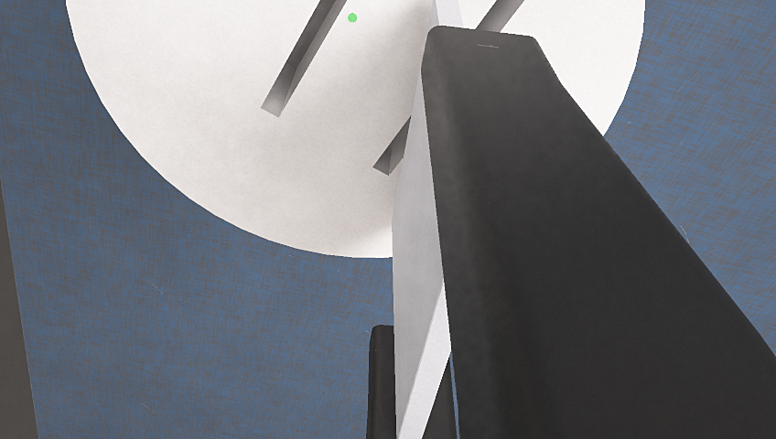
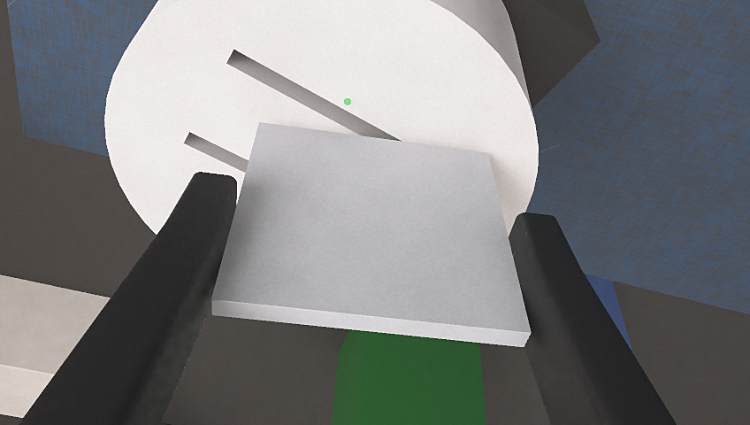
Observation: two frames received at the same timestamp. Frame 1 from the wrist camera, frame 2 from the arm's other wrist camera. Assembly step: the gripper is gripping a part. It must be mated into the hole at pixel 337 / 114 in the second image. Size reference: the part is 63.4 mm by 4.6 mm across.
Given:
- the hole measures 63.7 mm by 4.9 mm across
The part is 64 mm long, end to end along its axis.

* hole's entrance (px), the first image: [452, 77]
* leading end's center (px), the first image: [419, 122]
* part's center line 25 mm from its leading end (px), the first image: [425, 191]
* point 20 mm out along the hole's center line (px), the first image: [453, 123]
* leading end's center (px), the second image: [374, 144]
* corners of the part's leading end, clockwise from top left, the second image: [259, 121], [487, 152], [483, 165], [258, 136]
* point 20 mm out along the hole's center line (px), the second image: [330, 161]
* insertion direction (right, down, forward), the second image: [0.05, -0.69, 0.72]
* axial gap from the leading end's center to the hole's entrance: 3.3 mm
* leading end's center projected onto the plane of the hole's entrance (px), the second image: [374, 137]
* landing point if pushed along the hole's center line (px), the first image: [420, 115]
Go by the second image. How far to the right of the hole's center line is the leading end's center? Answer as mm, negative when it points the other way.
10.9
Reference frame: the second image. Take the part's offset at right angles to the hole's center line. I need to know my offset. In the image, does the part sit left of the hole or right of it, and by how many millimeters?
Right of it, 10.9 mm
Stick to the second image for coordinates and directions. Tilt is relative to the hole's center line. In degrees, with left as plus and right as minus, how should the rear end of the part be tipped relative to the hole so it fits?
+2°
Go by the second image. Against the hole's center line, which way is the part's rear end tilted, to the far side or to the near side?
near side
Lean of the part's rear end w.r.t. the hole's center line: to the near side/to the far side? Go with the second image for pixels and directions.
near side
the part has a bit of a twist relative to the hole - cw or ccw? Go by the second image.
ccw
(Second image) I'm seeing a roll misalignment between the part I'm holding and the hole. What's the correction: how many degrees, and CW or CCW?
24° CW
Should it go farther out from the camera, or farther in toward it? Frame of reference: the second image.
Farther in toward the camera, 6.0 mm.
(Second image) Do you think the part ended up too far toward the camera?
No
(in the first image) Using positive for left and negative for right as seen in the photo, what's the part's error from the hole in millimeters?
+7.4 mm
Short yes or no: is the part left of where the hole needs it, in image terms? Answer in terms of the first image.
Yes
